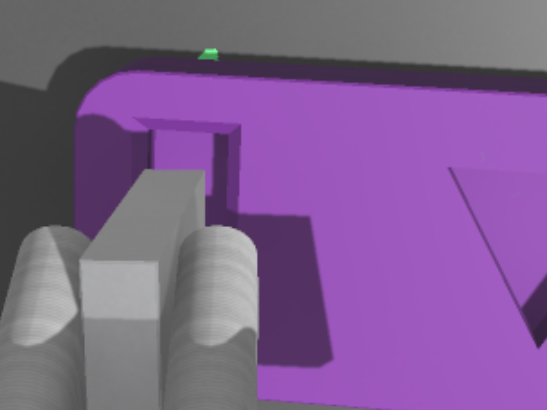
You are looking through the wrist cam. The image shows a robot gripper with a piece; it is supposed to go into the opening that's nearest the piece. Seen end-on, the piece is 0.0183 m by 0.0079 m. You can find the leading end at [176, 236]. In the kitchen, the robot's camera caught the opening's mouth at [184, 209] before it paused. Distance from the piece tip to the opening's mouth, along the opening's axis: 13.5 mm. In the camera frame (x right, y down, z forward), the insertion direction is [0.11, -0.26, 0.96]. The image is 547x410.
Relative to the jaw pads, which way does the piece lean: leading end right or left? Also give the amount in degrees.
4° right
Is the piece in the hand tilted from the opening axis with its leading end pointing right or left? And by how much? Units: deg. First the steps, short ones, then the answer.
Leading end at [176, 236]
30 mm back along its center line: [139, 311]
If it were straight, that would be at [127, 312]
The difference has a component of 11.8 px right
At about 8.97 px/mm, that's 11.8 / 8.97 = 1.3 mm
Its rear end leans asin(1.3 / 30) = 2° that way, so its leading end points left
Answer: 2° left
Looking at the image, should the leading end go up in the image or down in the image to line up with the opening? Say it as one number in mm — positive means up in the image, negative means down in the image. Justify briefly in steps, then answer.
Leading end at [176, 236], opening at [184, 209]
Gap along the axis ≈ 13.5 mm
Pushed straight in, it lands at [193, 210]
Its miss has a component of 0.7 px down in the image
Scale that way ≈ 6.71 px/mm
Offset = 0.7 / 6.71 = 0.1 mm
Answer: 0.1
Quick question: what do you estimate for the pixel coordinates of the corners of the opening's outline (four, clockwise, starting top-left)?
[145, 131], [226, 136], [222, 284], [143, 279]
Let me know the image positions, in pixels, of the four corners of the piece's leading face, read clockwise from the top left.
[144, 168], [204, 169], [206, 302], [148, 300]
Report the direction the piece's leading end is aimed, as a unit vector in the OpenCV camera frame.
[0.06, -0.26, 0.96]
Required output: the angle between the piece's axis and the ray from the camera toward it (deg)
18
